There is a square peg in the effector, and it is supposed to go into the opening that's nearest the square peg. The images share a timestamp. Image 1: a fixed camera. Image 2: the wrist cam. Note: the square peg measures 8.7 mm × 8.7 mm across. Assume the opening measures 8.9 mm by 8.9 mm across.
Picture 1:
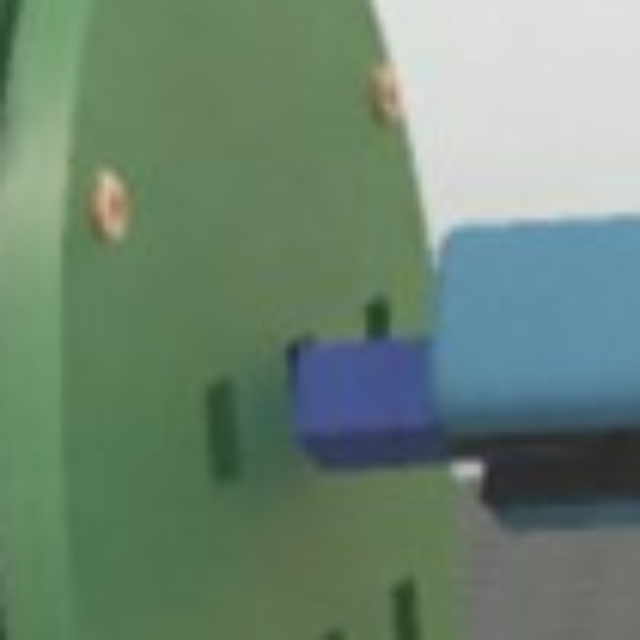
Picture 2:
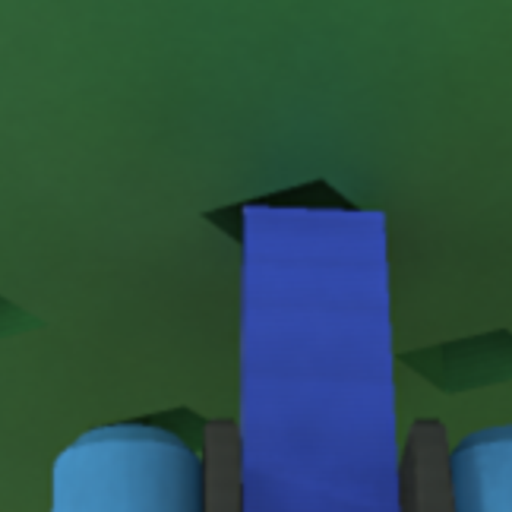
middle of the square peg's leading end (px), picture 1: (310, 410)
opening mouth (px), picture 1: (304, 388)
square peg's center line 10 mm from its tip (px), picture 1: (416, 402)
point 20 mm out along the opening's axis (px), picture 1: (520, 376)
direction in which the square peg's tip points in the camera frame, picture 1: [-0.97, 0.05, 0.25]
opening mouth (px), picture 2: (294, 223)
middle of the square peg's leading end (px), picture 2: (310, 240)
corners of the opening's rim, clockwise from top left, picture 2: (199, 214), (321, 178), (388, 232), (269, 265)
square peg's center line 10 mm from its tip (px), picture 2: (313, 400)
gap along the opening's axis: 0 mm
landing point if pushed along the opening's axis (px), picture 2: (309, 235)
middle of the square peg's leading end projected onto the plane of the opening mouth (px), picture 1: (306, 410)
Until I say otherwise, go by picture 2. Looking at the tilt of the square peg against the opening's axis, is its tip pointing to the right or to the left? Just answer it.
right
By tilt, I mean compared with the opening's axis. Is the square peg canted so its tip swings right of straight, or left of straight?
Right
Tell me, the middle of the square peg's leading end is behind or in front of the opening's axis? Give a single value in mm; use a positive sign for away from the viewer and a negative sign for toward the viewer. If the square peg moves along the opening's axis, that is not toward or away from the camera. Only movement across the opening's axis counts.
2
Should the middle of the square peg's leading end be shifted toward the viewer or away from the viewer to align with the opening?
toward
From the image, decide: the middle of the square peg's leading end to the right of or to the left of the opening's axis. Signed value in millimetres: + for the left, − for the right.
-1
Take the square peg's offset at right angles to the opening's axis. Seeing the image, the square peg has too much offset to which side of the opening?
The right
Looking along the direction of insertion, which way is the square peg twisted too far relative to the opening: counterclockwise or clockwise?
clockwise
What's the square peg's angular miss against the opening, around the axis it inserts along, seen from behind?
32.8 degrees clockwise
